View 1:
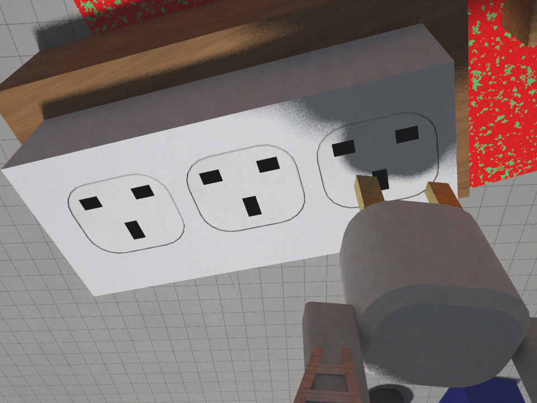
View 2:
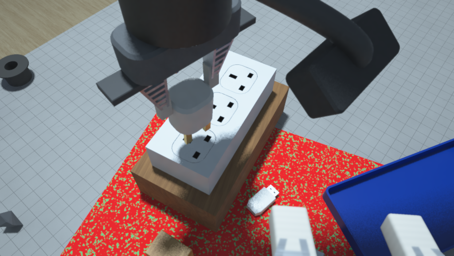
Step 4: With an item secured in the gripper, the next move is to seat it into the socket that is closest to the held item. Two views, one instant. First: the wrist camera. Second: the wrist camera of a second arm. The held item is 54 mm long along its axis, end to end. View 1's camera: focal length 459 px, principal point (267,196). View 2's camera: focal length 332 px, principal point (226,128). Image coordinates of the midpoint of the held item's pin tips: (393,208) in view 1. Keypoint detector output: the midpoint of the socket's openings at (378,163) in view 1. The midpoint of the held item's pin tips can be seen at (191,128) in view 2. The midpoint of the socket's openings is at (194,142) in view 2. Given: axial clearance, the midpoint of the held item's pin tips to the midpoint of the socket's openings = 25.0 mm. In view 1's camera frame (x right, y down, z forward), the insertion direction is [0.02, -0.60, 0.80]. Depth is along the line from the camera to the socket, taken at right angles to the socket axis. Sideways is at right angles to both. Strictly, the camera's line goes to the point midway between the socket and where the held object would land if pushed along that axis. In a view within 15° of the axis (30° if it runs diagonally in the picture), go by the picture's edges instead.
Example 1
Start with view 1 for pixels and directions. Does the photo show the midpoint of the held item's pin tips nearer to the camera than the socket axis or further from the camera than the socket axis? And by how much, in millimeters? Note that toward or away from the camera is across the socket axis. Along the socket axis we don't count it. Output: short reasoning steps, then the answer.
View 1: tip at (393,208), socket at (378,163)
View 2: tip at (191,128), socket at (194,142)
Let g be the gap along the axis, d the offset away from view 1's camera, and s the offset to the right in view 1
s ≈ 0.1 mm
In view 1 it looks 15.1 mm out along the axis: 0.57 g + 0.82 d = 15.1
In view 2 it looks -0.9 mm across the axis (right is positive): -0.87 d - 0.5 s = -0.9
Solving: g = 25.1 mm, d = 1.0 mm
Answer: 1.0 mm further
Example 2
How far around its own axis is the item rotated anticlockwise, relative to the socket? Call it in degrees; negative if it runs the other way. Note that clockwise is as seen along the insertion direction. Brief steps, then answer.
Across its tip, its midline runs from (349,205) to (436,212)
Matched to the socket, that would run from (348,217) to (438,200)
So it's rolled about 20° clockwise
Answer: -20
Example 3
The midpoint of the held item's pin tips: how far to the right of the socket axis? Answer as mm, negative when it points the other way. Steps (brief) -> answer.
Tip at (393,208), socket at (378,163)
Gap along the axis ≈ 25.0 mm
Pushed straight in, it lands at (379,165)
Its miss has a component of 0.2 px to the right
Scale that way ≈ 2.85 px/mm
Offset = 0.2 / 2.85 = 0.1 mm
Answer: +0.1
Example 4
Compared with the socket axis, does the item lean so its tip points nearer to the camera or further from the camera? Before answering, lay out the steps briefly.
Tip at (393,208)
50 mm back along its center line: (436,334)
If it were straight, that would be at (436,343)
The difference has a component of 8.1 px nearer to the camera
At about 2.61 px/mm, that's 8.1 / 2.61 = 3.1 mm
Its tail end leans asin(3.1 / 50) = 4° that way, so its tip points further from the camera
Answer: Further
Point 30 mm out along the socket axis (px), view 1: (395,216)
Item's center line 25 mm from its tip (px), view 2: (190,113)
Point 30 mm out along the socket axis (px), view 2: (191,125)
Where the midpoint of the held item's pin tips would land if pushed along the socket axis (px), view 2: (193,142)
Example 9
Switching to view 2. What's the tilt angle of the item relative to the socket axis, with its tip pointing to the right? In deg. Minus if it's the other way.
-3
